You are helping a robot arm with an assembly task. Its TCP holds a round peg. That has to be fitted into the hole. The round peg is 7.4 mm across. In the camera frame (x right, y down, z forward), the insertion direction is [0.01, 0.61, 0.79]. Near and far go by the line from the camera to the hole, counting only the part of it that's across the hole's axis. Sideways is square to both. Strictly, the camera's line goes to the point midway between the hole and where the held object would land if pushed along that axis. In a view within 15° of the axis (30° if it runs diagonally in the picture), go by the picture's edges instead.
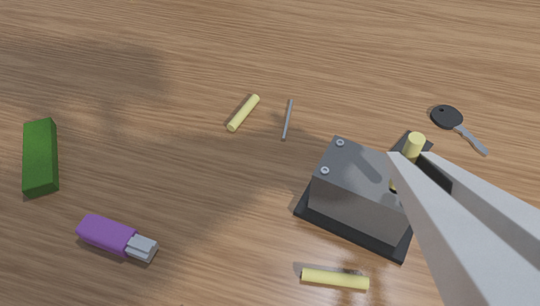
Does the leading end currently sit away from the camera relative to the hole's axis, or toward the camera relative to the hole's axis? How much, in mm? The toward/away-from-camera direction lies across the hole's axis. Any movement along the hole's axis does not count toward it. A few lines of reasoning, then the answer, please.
Leading end at [395, 184], hole at [395, 188]
Gap along the axis ≈ 10.0 mm
Pushed straight in, it lands at [391, 194]
Its miss has a component of 7.2 px toward the camera
Scale that way ≈ 1.49 px/mm
Offset = 7.2 / 1.49 = 4.8 mm
Answer: Toward, 4.8 mm
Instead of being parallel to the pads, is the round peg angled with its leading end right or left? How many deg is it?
0°
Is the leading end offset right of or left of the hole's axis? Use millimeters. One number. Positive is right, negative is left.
-0.8
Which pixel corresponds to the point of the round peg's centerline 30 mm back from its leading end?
[412, 148]
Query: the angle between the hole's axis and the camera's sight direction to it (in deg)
36°
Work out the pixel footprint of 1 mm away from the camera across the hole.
1.5
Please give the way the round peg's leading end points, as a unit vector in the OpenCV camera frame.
[0.01, 0.61, 0.79]
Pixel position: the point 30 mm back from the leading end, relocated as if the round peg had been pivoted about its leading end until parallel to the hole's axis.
[412, 148]
